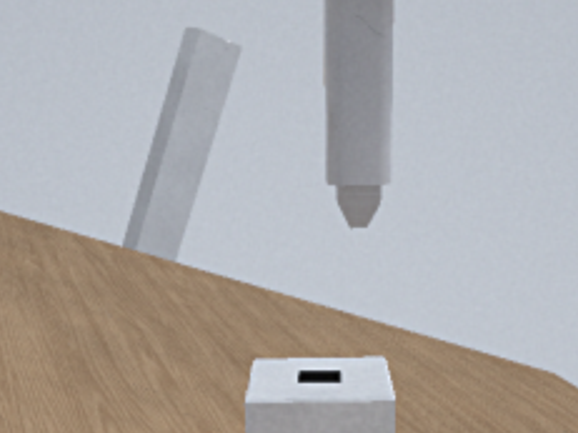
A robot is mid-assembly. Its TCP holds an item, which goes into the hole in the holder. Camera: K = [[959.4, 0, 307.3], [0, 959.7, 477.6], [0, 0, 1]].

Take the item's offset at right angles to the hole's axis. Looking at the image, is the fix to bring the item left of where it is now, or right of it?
The fix is to bring it left.

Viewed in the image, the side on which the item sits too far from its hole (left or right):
Right

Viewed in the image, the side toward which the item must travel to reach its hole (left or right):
Left

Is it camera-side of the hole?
Yes.
